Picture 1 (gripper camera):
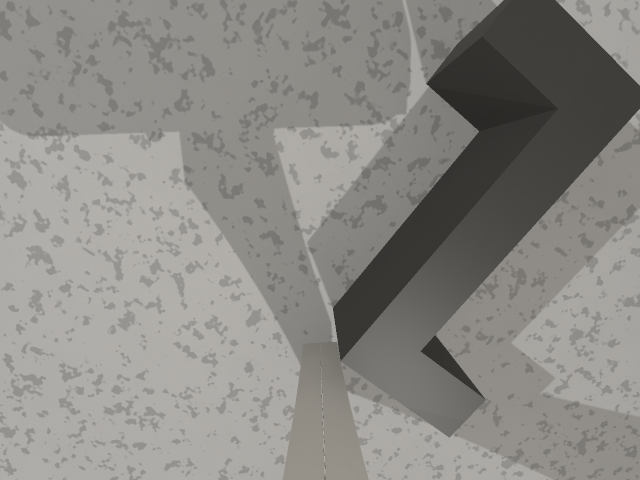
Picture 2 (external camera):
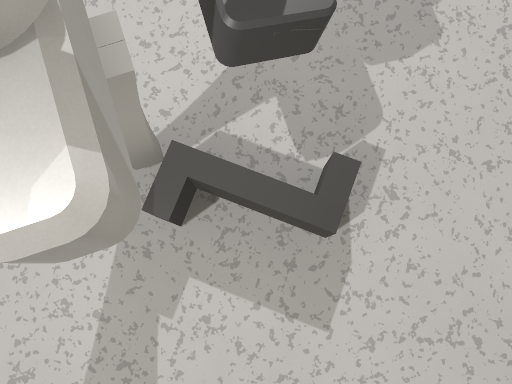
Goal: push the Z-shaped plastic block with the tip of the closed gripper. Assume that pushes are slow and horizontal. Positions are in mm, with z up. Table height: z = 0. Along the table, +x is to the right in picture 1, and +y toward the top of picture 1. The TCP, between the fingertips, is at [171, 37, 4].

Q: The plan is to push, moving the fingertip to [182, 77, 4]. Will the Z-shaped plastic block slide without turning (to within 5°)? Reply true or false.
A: false
